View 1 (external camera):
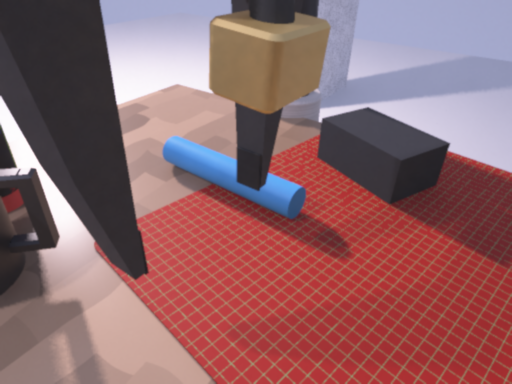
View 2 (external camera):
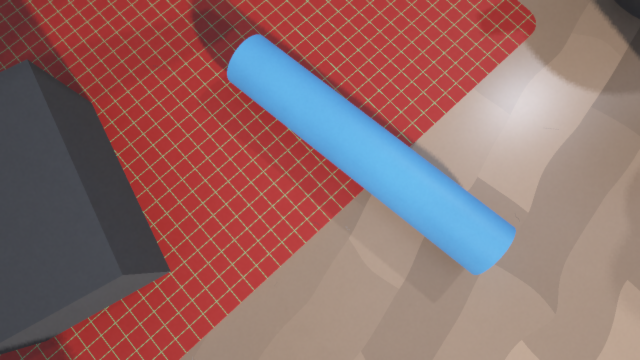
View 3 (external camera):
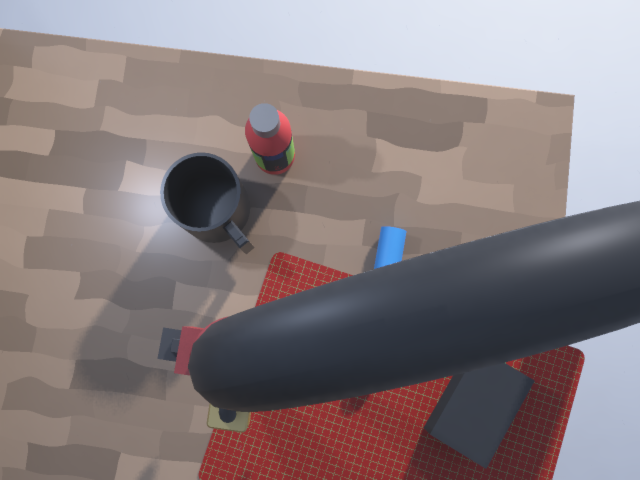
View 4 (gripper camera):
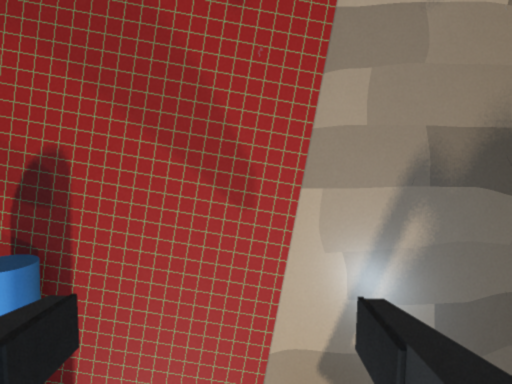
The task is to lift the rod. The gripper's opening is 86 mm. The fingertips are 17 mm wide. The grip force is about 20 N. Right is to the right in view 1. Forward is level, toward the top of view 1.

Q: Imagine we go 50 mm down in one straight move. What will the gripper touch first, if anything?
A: Nothing
